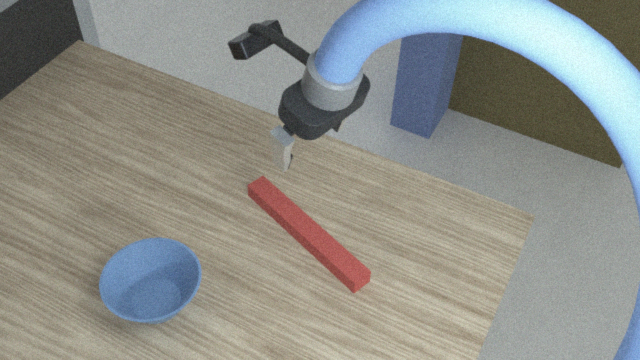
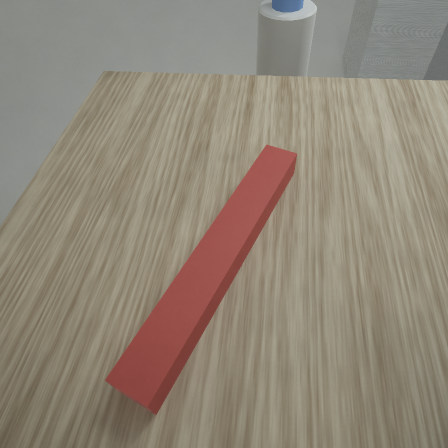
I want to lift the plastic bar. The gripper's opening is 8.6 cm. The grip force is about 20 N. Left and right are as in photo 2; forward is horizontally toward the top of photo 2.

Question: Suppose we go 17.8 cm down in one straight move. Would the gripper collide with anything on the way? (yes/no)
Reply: no
